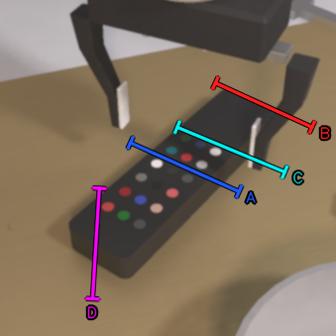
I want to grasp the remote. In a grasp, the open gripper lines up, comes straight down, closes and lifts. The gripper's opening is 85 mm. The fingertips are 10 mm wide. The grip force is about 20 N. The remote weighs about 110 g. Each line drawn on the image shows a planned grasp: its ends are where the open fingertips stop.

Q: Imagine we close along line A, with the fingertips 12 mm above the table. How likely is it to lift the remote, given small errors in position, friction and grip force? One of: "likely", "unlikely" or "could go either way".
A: likely
